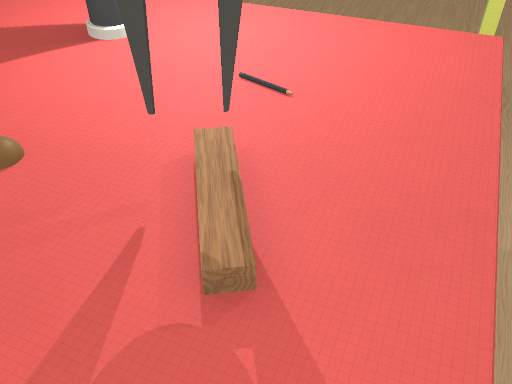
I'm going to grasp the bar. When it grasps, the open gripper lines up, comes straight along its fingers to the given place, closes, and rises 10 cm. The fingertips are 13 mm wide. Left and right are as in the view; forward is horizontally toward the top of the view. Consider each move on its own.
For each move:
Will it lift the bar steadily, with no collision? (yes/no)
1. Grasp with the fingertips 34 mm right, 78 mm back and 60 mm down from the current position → yes
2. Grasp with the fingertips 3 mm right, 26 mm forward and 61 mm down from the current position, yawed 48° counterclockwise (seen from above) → no
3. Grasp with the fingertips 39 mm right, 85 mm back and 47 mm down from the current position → yes
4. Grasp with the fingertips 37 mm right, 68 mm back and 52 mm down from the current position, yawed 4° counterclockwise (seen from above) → yes
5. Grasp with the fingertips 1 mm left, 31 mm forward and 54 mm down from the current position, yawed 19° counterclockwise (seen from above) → no
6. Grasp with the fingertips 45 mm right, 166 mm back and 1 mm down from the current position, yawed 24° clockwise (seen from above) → no
